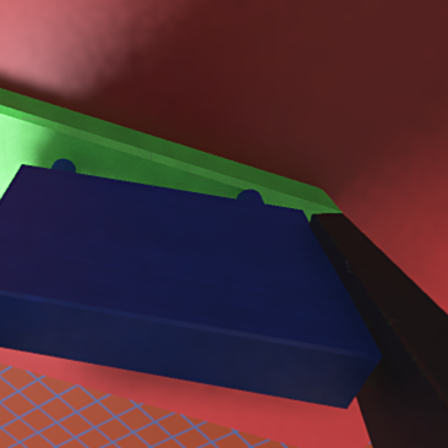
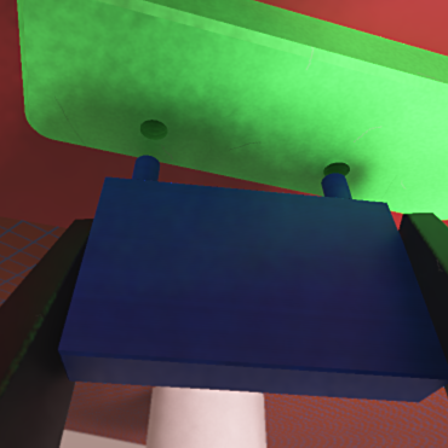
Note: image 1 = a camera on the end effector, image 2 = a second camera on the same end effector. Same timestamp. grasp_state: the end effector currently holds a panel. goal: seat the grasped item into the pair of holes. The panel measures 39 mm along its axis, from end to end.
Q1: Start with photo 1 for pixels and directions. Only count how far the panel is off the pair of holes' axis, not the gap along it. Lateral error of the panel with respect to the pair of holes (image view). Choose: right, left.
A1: Right

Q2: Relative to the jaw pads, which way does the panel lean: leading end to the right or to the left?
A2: Right

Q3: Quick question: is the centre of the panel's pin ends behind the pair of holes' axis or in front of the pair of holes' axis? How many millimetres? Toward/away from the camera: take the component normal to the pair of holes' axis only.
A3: In front, 4.4 mm

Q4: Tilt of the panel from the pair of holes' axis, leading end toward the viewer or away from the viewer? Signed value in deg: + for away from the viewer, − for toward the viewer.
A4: -4

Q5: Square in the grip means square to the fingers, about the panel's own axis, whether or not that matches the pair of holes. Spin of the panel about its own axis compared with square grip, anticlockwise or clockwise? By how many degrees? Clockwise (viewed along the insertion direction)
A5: Clockwise, 12°

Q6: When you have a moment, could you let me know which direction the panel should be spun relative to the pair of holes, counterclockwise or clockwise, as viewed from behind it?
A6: Clockwise

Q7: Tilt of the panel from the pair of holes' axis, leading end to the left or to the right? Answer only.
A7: Right

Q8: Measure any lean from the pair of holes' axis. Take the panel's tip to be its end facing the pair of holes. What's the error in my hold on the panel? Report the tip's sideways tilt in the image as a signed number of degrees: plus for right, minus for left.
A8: 2°

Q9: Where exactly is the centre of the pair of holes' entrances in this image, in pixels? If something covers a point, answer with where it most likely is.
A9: [149, 199]

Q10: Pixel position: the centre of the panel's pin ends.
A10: [155, 182]

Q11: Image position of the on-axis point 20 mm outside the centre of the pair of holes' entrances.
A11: [149, 256]

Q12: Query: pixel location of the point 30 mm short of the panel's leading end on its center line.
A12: [154, 292]

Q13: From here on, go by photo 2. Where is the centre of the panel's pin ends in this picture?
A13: [241, 171]

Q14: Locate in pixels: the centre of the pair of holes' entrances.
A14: [248, 151]

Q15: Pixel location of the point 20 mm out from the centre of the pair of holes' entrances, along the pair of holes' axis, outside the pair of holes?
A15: [252, 239]

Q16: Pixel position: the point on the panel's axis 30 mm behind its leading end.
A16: [250, 313]

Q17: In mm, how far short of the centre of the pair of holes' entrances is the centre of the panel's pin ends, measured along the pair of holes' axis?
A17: 1.3 mm

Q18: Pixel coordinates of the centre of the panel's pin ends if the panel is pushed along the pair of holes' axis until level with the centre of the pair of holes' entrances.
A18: [241, 166]

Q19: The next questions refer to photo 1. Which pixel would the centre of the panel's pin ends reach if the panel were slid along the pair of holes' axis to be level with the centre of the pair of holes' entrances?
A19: [155, 180]

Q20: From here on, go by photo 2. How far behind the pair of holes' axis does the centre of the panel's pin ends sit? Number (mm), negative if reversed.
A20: 4.4

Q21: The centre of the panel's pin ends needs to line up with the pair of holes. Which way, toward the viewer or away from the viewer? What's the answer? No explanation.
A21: Toward

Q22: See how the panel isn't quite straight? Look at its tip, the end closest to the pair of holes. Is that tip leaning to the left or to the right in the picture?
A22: Left

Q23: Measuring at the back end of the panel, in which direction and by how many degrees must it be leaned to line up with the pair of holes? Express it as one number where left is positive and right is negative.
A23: +2°
